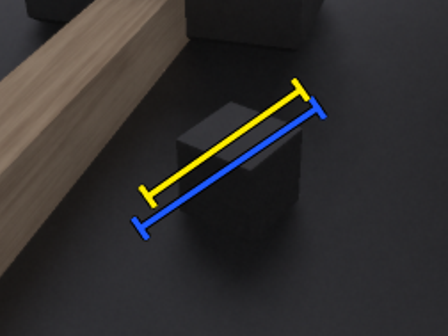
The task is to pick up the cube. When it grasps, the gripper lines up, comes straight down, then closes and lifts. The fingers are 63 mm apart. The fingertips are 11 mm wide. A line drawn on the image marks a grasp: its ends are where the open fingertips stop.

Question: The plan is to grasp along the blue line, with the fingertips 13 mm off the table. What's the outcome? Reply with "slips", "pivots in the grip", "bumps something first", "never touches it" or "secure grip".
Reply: secure grip
